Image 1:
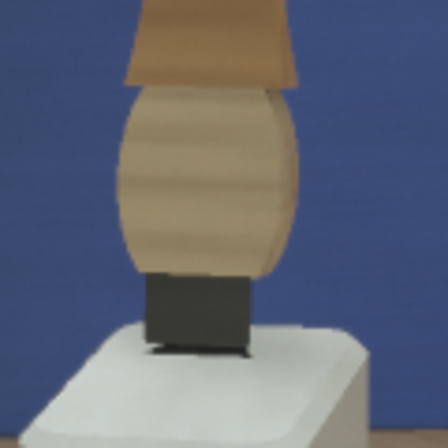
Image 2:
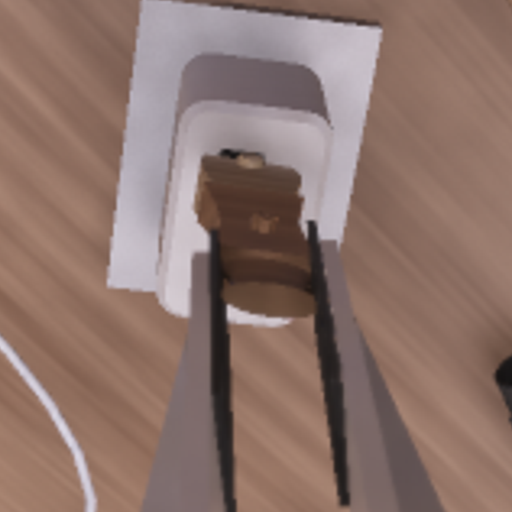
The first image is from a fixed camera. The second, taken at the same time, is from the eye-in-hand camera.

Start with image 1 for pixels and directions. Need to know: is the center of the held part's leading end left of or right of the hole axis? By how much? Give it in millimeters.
0 mm

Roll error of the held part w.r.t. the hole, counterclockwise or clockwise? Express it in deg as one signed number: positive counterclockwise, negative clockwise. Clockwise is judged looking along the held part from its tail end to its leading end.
-2

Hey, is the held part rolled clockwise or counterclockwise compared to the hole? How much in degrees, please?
2 degrees clockwise

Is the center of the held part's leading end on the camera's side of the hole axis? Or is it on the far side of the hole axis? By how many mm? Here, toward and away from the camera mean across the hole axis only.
0 mm

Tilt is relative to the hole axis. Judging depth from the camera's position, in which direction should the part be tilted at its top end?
Toward the camera's position

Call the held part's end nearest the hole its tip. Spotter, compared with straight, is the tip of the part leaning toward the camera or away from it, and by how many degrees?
Toward the camera, 9°

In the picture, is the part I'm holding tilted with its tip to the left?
Yes

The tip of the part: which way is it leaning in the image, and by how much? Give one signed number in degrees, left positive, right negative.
3°
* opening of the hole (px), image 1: (202, 348)
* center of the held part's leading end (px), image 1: (202, 343)
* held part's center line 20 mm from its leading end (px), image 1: (208, 158)
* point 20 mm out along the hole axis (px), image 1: (199, 167)
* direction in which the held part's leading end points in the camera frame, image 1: [-0.01, 0.99, 0.15]
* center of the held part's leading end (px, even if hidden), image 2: (241, 166)
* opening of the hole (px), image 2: (240, 165)
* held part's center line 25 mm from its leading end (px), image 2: (249, 204)
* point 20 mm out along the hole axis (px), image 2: (243, 212)
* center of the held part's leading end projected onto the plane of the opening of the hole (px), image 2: (241, 164)
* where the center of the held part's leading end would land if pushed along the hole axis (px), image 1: (202, 348)
